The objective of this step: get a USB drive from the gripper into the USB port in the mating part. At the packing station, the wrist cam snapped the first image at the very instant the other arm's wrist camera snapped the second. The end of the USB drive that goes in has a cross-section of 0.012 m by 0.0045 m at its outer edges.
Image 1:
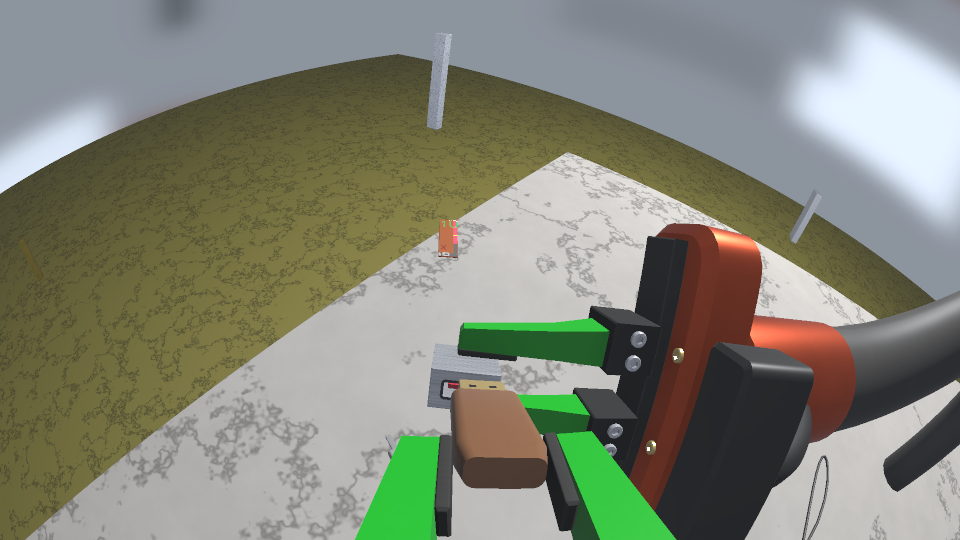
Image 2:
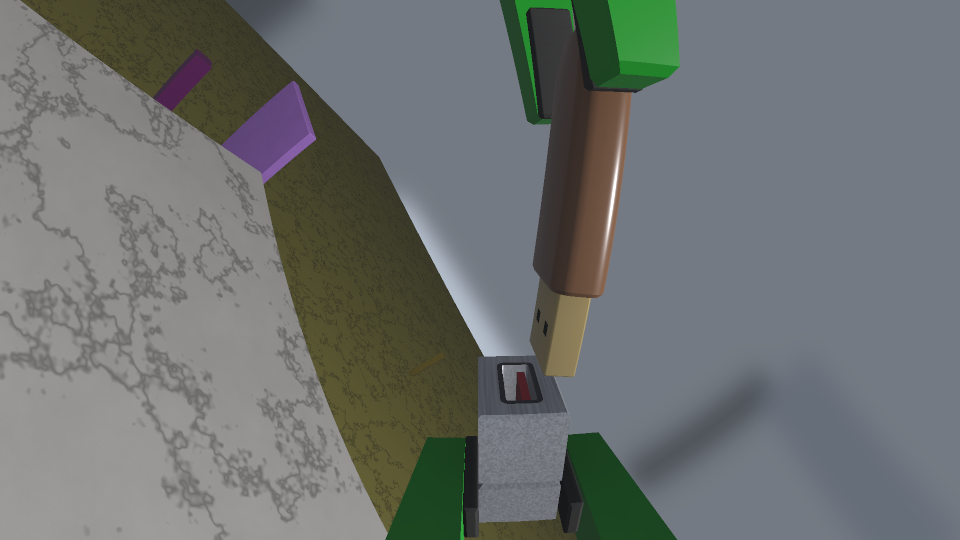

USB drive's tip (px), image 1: [480, 388]
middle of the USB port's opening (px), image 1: [464, 391]
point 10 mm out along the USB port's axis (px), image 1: [465, 407]
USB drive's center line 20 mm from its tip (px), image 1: [487, 414]
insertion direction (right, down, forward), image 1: [-0.06, -0.13, 0.99]
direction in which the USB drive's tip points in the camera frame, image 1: [-0.09, -0.01, 1.00]
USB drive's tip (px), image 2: [550, 358]
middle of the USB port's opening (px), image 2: [518, 381]
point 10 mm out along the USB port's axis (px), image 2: [520, 323]
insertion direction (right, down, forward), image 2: [0.00, 0.98, 0.21]
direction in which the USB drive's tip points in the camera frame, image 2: [-0.12, 0.97, 0.22]
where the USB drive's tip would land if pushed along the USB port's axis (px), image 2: [547, 391]
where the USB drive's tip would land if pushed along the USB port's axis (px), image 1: [478, 379]
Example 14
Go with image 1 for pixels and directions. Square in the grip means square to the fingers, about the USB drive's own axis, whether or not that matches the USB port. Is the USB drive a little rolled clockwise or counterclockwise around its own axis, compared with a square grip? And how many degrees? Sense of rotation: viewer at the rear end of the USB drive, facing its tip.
5° clockwise
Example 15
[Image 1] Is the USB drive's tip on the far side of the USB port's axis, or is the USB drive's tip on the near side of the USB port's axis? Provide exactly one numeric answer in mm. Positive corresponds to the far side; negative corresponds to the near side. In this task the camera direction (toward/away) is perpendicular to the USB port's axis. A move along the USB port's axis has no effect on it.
-3.3
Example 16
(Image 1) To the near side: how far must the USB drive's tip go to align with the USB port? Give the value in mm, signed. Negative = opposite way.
-3.3
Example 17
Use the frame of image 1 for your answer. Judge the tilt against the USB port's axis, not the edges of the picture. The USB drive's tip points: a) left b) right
a
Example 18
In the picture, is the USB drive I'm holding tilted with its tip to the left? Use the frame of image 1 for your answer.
Yes
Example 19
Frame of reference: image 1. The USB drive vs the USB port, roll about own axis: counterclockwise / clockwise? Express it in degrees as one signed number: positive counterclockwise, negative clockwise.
2
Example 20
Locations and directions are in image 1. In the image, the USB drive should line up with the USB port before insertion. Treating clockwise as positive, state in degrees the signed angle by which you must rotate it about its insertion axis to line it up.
+2°
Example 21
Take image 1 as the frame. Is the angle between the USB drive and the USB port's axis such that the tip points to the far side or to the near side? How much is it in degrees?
7° to the far side
